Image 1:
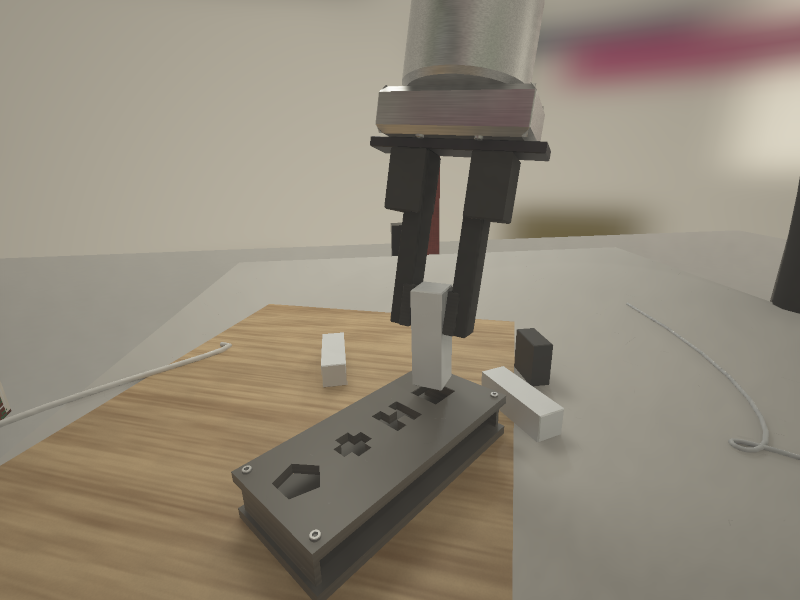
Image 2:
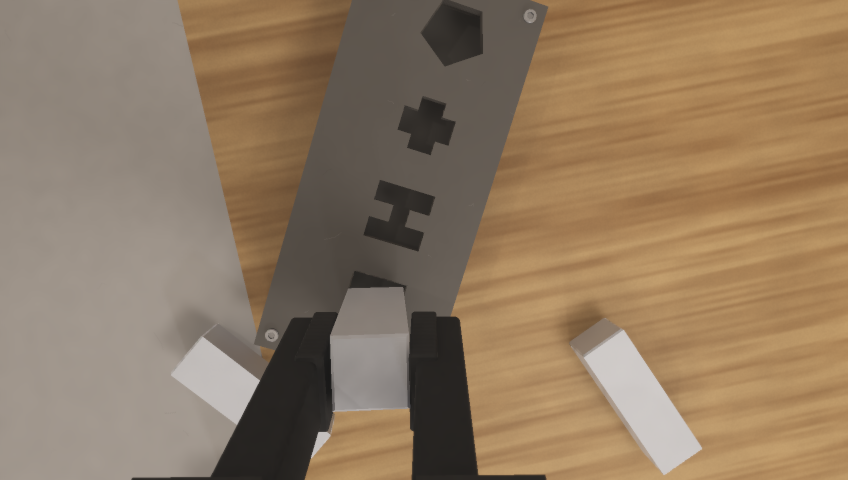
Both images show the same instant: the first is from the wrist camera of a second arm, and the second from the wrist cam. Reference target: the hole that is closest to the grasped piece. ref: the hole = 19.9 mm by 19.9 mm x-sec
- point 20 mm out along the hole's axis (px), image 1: (433, 364)
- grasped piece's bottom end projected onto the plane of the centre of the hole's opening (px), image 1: (432, 389)
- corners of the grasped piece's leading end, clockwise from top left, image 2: (350, 289), (401, 288), (402, 337), (351, 339)
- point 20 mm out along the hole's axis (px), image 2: (370, 316)
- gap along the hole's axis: 6 mm
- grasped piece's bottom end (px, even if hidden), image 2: (376, 313)
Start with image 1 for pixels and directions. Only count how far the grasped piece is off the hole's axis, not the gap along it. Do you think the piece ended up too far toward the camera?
No
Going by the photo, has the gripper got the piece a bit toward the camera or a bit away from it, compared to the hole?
A bit away from the camera, 3 mm.
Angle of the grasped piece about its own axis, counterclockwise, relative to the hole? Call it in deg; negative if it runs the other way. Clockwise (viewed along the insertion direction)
+17.9
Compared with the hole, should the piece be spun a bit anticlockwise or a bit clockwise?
clockwise
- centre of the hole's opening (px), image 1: (433, 391)
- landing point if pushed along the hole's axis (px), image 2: (376, 309)
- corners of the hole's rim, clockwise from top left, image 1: (411, 392), (430, 380), (454, 390), (435, 404)
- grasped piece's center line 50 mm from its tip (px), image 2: (372, 356)
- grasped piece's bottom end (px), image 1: (432, 380)
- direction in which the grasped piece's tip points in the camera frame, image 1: [0.03, 0.95, 0.32]
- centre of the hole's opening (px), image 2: (372, 303)
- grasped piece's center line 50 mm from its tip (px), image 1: (431, 308)
